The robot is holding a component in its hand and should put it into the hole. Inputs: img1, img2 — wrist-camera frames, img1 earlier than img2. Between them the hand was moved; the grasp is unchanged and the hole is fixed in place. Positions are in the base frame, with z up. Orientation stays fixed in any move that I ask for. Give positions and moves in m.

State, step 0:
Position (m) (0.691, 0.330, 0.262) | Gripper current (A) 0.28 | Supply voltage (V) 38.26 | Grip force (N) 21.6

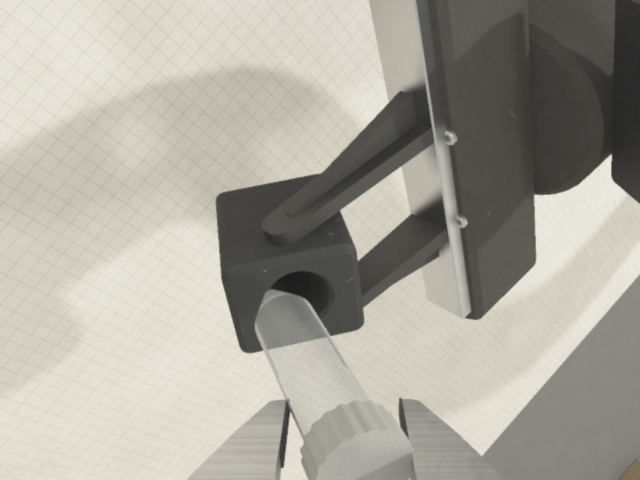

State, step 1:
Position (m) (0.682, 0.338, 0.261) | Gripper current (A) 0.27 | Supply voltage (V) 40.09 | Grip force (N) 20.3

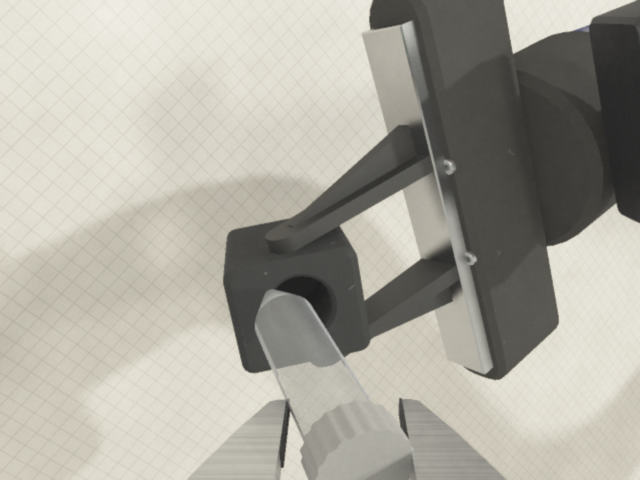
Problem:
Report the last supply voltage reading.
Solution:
40.09 V
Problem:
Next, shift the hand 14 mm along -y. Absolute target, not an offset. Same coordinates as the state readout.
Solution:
(0.682, 0.324, 0.261)
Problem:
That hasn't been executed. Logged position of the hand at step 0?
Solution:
(0.691, 0.330, 0.262)
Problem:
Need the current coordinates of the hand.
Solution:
(0.682, 0.338, 0.261)
